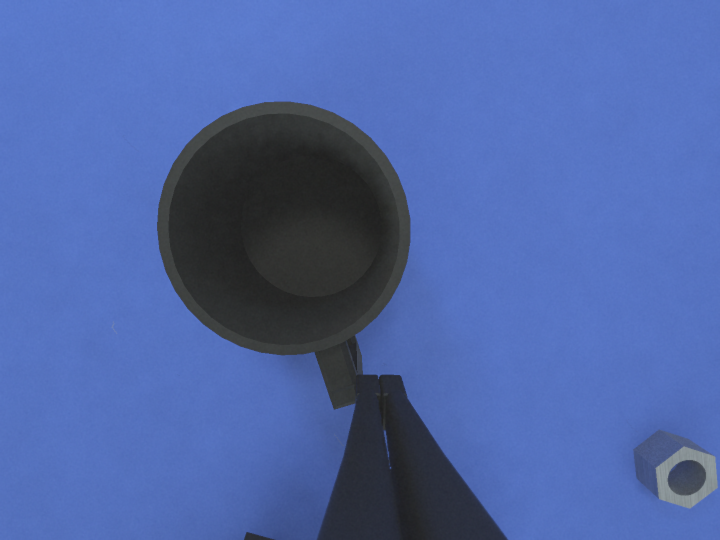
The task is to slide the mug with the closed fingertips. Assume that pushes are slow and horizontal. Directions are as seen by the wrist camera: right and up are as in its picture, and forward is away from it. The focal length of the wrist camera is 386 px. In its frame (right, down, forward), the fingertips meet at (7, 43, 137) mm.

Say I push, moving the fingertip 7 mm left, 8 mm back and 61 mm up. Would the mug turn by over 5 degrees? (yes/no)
yes

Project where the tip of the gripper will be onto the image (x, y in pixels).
(358, 215)

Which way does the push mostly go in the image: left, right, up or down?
up

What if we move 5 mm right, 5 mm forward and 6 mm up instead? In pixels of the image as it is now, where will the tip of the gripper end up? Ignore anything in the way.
(392, 371)

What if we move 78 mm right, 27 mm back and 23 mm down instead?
(657, 501)

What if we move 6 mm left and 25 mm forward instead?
(361, 372)
